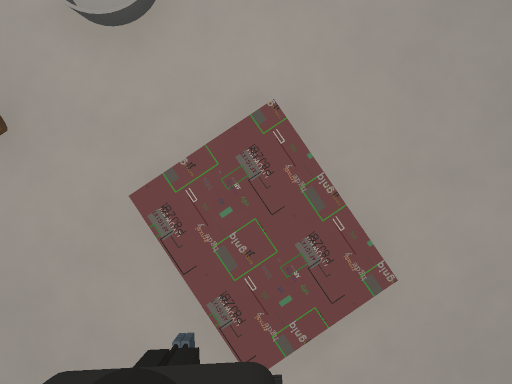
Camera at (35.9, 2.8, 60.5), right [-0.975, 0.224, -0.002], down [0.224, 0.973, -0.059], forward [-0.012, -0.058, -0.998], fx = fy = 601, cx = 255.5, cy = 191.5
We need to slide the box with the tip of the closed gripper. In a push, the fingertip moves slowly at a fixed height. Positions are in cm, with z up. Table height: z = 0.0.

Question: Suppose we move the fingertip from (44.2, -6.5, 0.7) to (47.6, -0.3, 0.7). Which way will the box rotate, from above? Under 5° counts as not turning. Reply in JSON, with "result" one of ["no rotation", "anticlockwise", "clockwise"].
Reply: {"result": "anticlockwise"}
